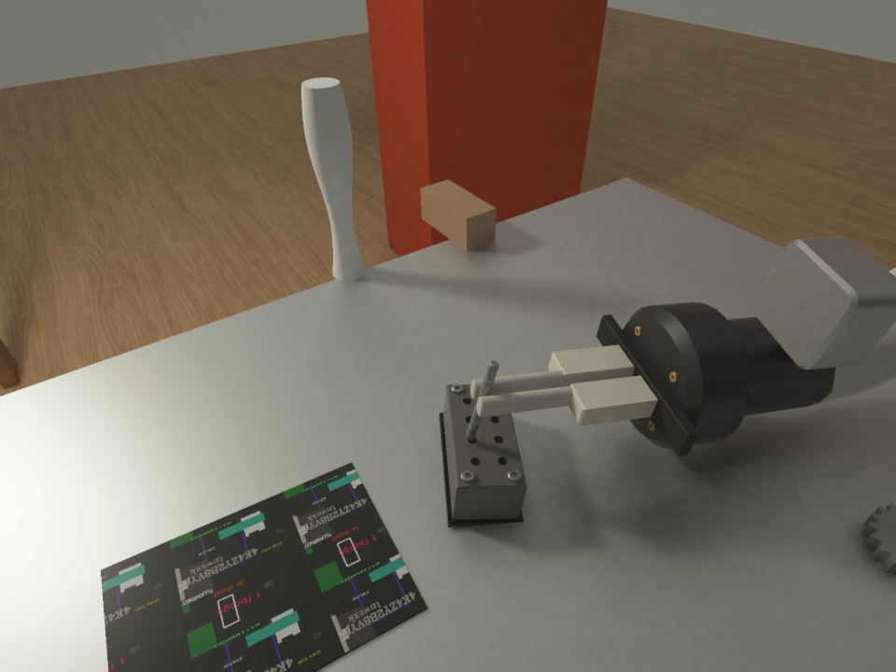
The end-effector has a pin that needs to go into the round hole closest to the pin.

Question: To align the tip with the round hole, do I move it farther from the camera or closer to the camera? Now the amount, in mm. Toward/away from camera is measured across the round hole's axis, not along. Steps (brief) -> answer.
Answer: Tip at (470, 437), round hole at (472, 439)
Gap along the axis ≈ 2.4 mm
Pushed straight in, it lands at (469, 440)
Its miss has a component of 1.1 px closer to the camera
Scale that way ≈ 1.54 px/mm
Offset = 1.1 / 1.54 = 0.7 mm
Answer: 0.7 mm farther
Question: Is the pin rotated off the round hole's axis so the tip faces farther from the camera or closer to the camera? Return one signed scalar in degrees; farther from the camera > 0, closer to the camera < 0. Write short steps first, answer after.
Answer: Tip at (470, 437)
30 mm back along its center line: (484, 394)
If it were straight, that would be at (476, 394)
The difference has a component of 2.2 px farther from the camera
At about 1.52 px/mm, that's 2.2 / 1.52 = 1.4 mm
Its back end leans asin(1.4 / 30) = 3° that way, so its tip points closer to the camera
Answer: -3
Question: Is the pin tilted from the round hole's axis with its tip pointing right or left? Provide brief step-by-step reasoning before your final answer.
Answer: Tip at (470, 437)
30 mm back along its center line: (484, 394)
If it were straight, that would be at (476, 394)
The difference has a component of 7.8 px right
At about 2.16 px/mm, that's 7.8 / 2.16 = 3.6 mm
Its back end leans asin(3.6 / 30) = 7° that way, so its tip points left
Answer: Left
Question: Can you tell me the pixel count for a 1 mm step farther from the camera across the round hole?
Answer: 1.5
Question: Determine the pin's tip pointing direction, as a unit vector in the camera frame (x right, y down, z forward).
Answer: [-0.20, 0.78, 0.60]
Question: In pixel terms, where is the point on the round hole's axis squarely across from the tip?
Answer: (473, 436)
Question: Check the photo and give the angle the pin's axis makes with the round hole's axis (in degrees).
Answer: 7
